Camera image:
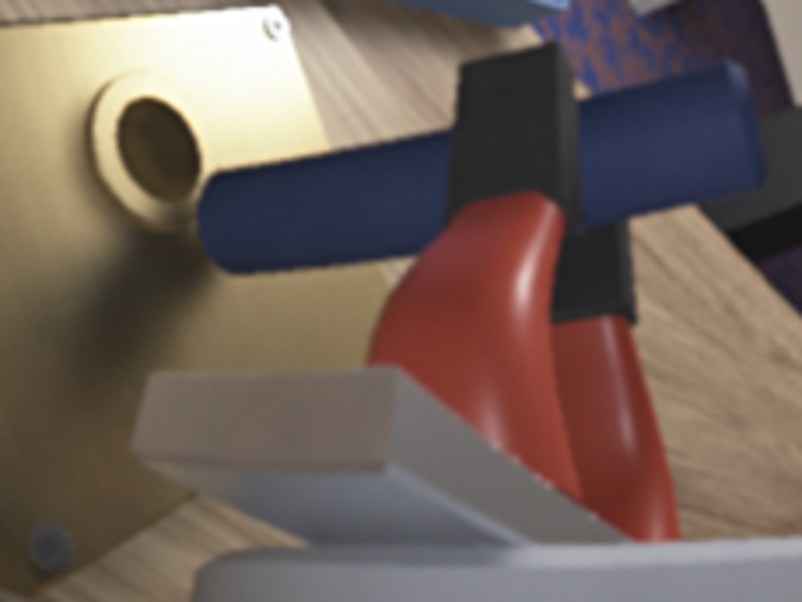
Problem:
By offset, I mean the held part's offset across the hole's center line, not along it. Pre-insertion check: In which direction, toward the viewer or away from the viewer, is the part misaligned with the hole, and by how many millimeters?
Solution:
Away from the viewer, 4.2 mm
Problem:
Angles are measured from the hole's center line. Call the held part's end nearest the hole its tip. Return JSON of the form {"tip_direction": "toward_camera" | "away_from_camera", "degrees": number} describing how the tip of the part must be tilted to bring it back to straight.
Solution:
{"tip_direction": "away_from_camera", "degrees": 9}
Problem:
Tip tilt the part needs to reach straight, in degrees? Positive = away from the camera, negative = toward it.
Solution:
+9°
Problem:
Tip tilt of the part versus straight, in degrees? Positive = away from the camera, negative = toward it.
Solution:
-9°
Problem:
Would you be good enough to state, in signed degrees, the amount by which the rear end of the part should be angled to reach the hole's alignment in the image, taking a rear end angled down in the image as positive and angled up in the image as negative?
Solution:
-10°
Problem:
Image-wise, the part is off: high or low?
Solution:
Low
